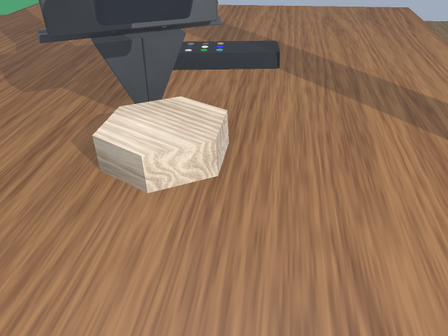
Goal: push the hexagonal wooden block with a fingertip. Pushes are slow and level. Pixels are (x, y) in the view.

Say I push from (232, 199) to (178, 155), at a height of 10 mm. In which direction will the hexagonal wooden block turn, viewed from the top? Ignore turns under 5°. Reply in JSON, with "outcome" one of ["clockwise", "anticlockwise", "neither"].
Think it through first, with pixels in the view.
In the view, it goes mostly left.
The center of mass is at (166, 139).
The push's line passes through the center of mass.
Pushing left, through the center of mass, slides it with almost no turn.
Answer: {"outcome": "neither"}
